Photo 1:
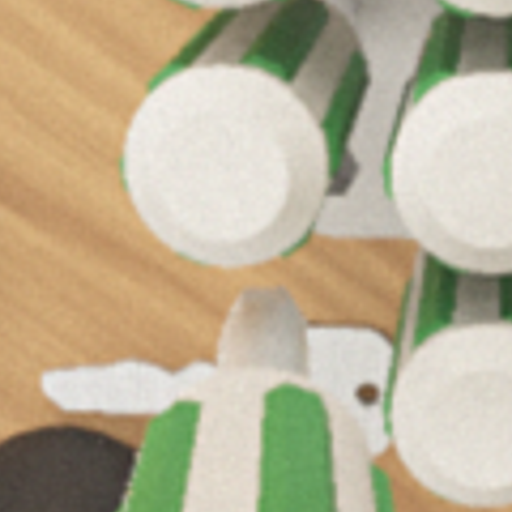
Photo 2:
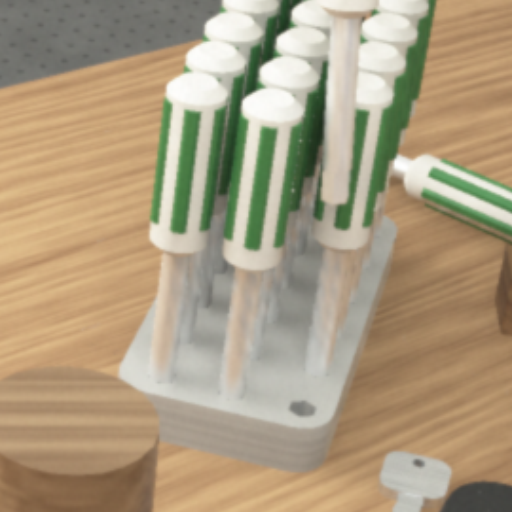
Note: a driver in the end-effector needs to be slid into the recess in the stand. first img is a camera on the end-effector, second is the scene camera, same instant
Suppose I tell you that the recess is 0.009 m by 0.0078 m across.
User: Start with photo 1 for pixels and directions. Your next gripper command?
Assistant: Tilt the driver's tail end 6° left and 6° toward the bottom of the picture, pivoting on its tip. Move the driver 1 mm toward the bottom of the picture. Then push it straight in.

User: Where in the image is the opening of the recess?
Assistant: [328, 168]

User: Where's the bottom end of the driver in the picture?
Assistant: [265, 321]

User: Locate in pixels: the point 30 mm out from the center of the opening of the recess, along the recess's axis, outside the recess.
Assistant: [307, 223]

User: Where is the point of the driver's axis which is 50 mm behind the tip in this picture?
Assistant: [258, 452]

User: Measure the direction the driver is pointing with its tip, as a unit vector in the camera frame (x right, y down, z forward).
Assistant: [-0.11, -0.28, 0.95]

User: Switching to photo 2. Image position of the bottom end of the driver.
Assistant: [334, 200]

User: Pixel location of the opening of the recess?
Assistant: [302, 408]

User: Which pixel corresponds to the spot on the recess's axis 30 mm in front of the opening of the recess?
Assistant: [316, 325]

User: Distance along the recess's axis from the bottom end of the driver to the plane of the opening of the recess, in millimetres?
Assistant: 72 mm

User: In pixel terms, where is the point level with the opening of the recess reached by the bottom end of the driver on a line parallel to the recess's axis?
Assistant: [300, 408]

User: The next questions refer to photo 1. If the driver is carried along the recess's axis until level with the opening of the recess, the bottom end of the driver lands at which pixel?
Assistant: [328, 163]

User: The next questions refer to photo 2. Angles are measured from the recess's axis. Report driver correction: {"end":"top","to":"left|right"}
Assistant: {"end":"top","to":"right"}
